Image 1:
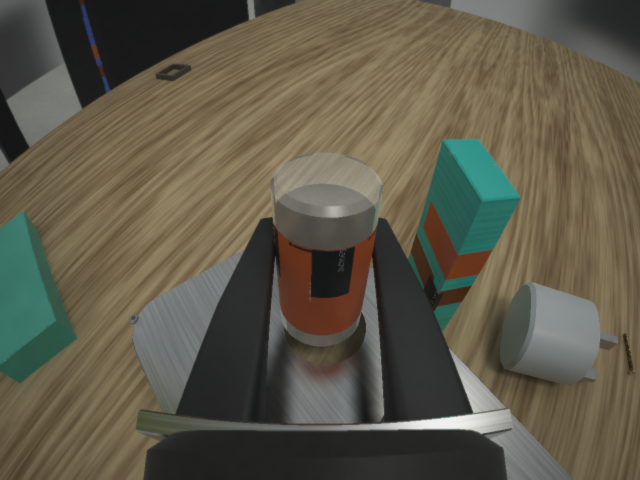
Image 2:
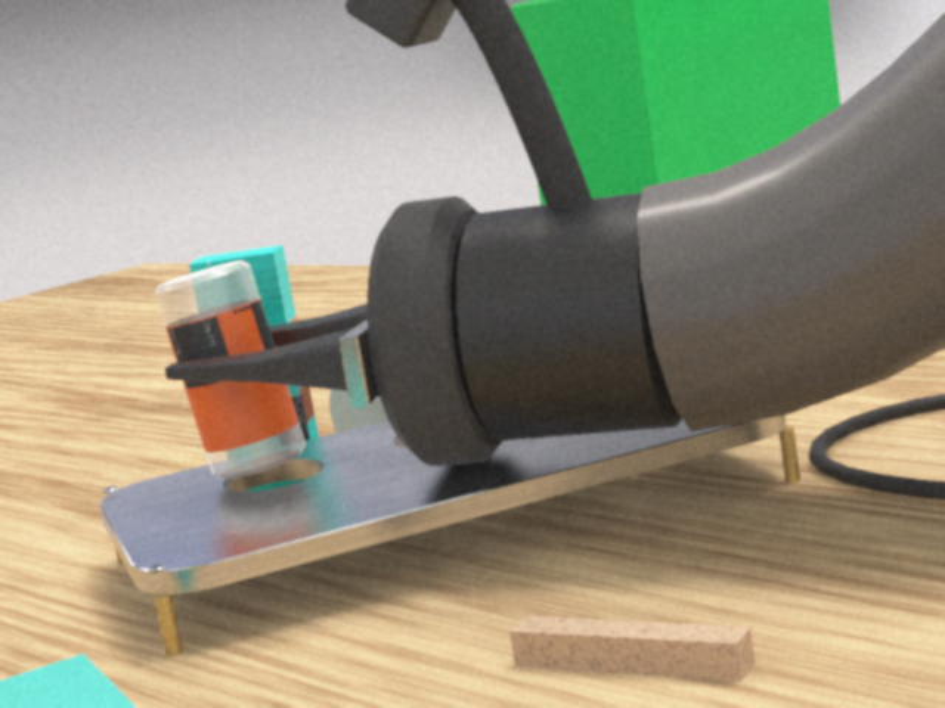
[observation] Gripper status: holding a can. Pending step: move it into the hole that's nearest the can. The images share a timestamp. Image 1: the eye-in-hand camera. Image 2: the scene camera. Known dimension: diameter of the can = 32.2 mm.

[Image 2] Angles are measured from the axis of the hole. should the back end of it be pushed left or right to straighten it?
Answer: right
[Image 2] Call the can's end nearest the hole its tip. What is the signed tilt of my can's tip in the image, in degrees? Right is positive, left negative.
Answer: 6°
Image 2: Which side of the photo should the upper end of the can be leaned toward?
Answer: The right.
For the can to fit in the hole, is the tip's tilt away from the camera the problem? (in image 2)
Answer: No
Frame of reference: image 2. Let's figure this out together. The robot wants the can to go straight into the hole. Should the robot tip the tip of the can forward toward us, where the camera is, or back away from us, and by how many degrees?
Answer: Back away from us, 5 degrees.
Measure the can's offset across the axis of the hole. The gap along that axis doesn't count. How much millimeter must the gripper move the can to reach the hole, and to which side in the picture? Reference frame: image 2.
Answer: 3.5 mm to the right
